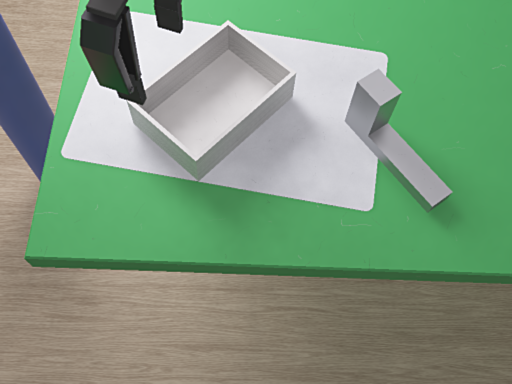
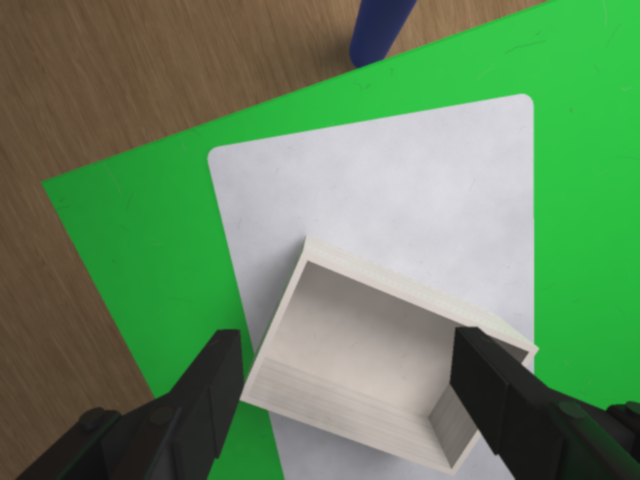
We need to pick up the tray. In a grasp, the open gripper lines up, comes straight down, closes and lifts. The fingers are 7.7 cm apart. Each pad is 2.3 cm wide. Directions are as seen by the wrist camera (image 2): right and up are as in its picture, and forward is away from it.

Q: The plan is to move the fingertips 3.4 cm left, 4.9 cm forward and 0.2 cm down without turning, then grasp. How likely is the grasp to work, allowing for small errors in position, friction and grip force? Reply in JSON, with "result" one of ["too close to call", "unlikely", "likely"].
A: {"result": "unlikely"}
